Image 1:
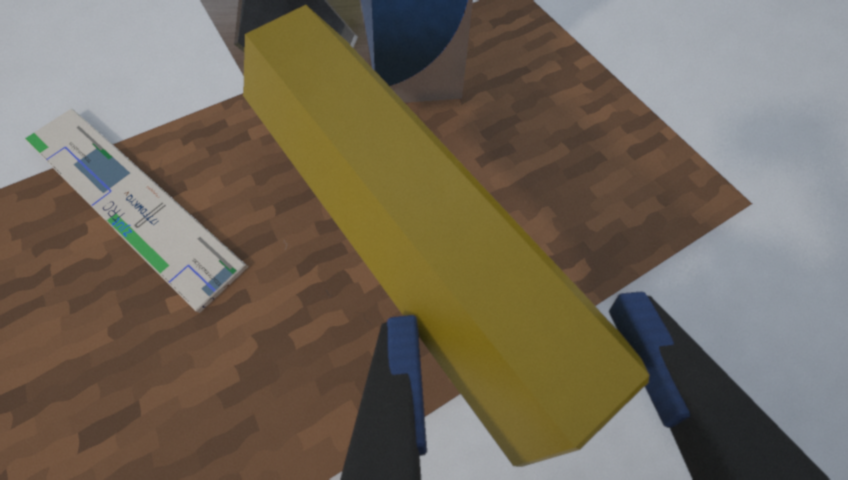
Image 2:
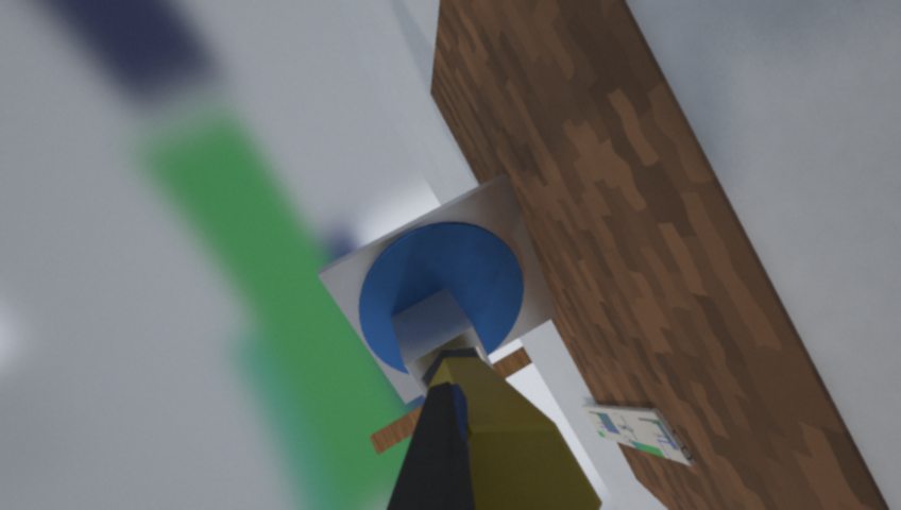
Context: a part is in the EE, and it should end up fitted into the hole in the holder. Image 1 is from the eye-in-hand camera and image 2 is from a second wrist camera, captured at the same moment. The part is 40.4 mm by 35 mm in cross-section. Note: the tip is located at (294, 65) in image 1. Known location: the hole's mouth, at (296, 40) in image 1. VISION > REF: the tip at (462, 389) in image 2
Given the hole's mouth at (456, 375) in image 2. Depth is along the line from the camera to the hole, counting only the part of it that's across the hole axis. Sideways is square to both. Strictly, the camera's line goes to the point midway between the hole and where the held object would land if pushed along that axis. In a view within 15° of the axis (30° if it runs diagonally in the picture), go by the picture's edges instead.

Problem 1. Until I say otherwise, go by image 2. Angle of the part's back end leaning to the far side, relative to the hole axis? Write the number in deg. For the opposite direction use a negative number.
-32

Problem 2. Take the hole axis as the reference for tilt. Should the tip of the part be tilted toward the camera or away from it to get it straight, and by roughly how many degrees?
Toward the camera, 32°

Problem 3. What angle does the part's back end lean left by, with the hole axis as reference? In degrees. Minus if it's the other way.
0

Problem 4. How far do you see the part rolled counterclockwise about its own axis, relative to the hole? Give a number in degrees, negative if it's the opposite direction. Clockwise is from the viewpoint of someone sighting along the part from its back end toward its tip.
1

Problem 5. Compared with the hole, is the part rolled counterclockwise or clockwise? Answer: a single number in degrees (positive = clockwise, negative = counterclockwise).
-1
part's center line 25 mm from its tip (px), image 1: (333, 111)
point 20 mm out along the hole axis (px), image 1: (293, 81)
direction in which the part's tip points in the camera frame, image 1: [-0.60, -0.74, 0.30]
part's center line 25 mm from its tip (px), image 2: (466, 399)
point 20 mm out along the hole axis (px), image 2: (467, 398)
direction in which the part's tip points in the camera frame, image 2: [-0.07, 0.15, 0.99]
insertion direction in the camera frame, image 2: [-0.30, -0.34, 0.89]
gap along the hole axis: 12 mm
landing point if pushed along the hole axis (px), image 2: (455, 375)
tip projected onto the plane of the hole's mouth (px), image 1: (296, 39)
